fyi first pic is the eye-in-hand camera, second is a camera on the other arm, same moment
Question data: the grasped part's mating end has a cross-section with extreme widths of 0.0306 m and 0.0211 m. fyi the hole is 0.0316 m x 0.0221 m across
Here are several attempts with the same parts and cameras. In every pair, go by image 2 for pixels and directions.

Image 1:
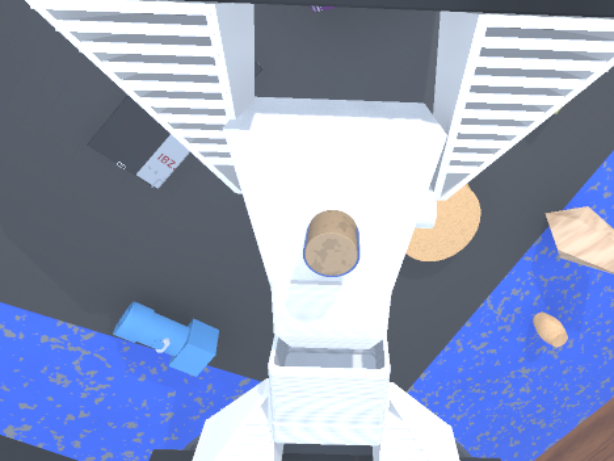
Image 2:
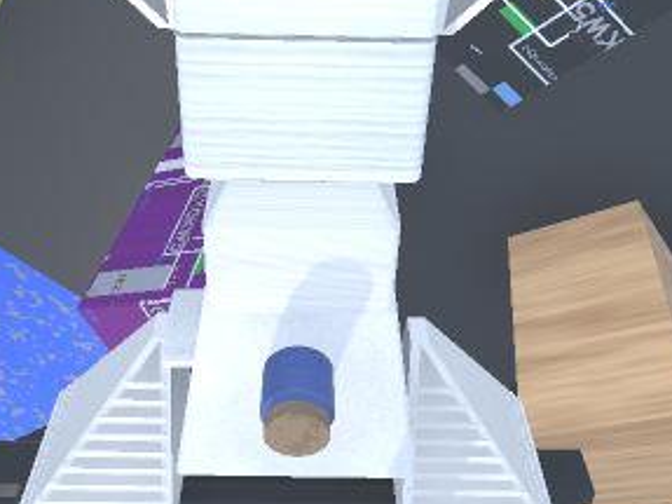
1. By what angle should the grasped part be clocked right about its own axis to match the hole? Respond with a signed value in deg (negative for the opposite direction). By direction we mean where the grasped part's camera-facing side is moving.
0

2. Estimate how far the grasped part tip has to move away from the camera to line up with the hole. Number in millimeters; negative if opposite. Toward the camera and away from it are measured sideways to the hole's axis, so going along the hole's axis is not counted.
0

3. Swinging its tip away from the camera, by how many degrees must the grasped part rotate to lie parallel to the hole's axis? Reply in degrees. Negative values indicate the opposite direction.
0
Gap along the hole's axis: 4 mm

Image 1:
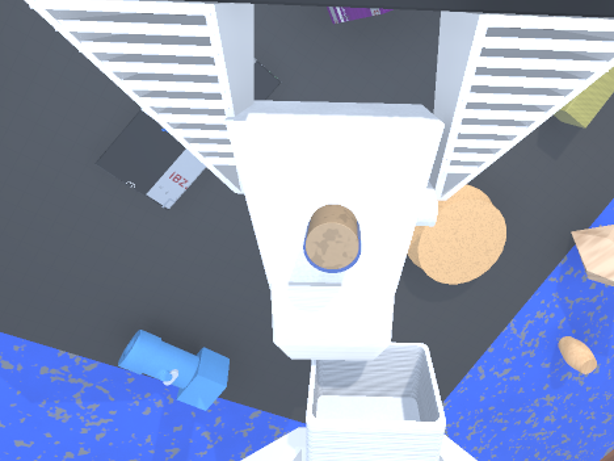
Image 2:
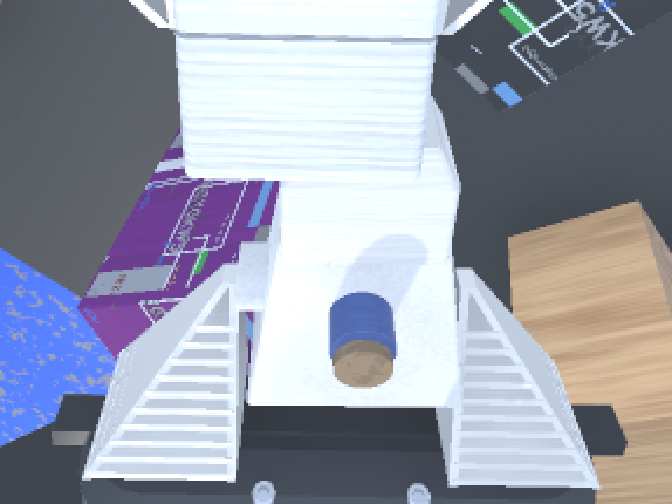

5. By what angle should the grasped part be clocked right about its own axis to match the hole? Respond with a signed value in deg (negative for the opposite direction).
0

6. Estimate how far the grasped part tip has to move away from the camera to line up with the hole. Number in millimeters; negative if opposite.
-10

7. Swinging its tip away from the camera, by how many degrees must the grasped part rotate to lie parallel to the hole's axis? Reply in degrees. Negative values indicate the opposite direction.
+4
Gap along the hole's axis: 4 mm

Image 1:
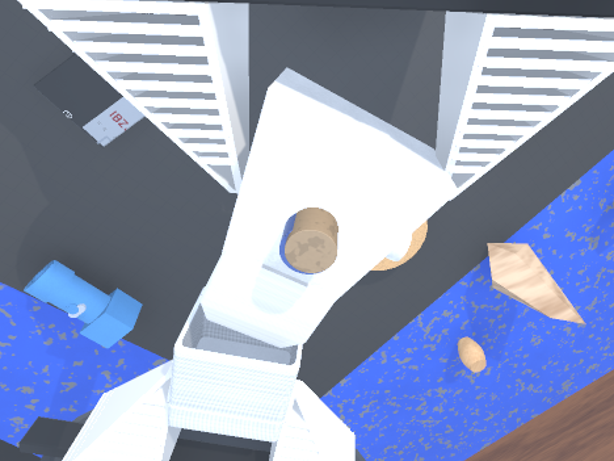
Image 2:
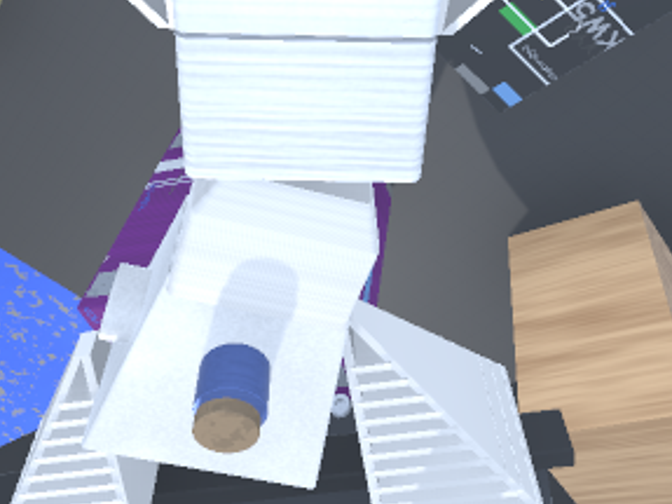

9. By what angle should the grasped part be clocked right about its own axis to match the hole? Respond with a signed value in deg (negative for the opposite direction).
0

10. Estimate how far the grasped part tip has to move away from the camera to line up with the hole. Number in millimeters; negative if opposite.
0

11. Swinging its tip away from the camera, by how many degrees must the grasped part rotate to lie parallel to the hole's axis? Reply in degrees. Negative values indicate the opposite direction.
0
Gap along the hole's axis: 5 mm

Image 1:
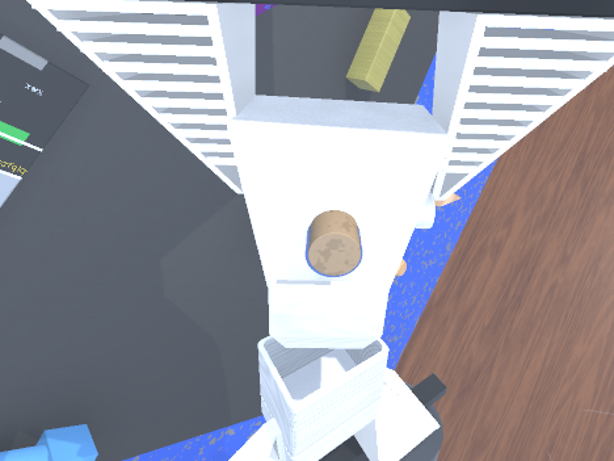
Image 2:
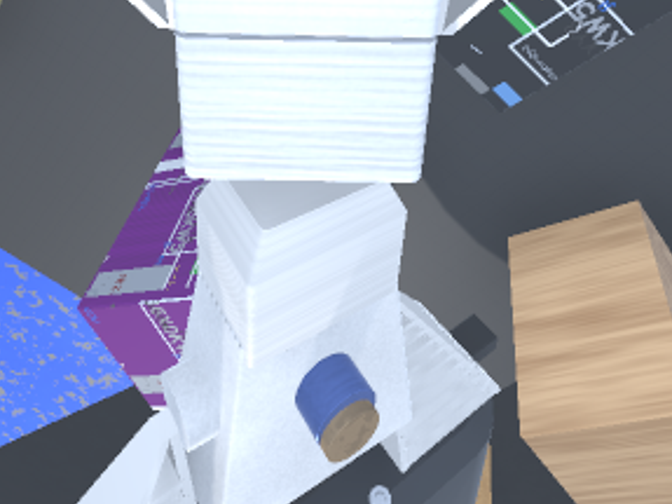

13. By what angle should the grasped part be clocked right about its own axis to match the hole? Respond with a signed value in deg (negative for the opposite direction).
-32

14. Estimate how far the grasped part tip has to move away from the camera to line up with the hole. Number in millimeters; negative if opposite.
0

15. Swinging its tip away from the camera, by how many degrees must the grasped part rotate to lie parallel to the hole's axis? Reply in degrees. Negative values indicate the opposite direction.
0
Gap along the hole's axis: 9 mm
